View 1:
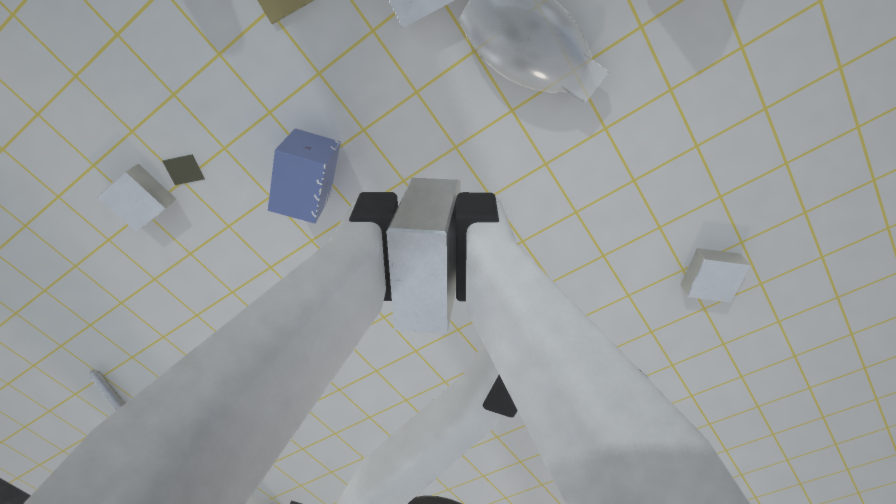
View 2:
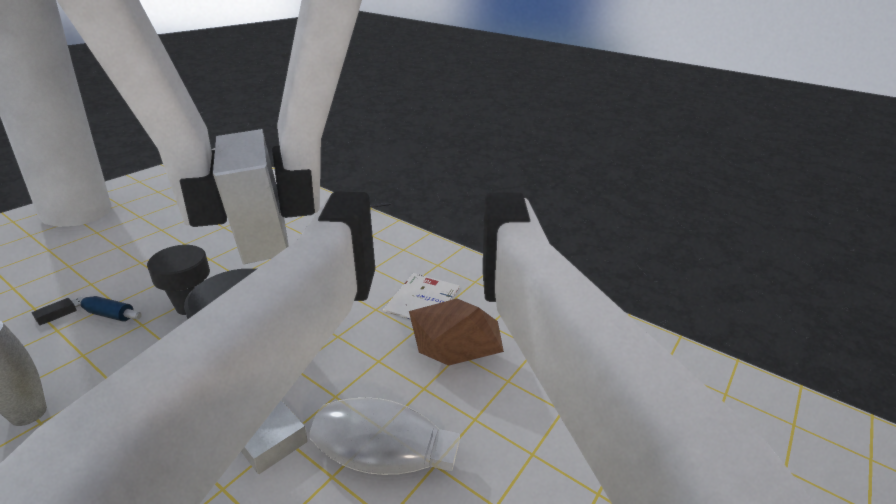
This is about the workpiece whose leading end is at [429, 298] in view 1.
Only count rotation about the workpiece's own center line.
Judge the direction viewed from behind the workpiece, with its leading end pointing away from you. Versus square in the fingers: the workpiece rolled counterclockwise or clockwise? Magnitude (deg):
6° clockwise
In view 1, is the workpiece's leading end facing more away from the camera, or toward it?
away
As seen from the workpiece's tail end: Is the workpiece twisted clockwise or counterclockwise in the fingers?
clockwise
